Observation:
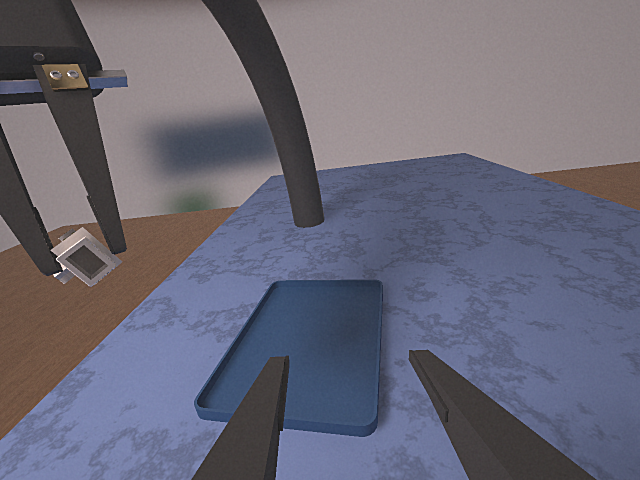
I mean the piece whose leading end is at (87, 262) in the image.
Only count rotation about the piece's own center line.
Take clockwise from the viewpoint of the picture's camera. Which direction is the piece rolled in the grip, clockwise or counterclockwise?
Counterclockwise
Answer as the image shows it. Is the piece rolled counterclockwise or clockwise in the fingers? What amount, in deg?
Counterclockwise, 24 deg
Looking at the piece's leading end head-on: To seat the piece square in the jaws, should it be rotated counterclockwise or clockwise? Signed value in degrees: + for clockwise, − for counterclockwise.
24
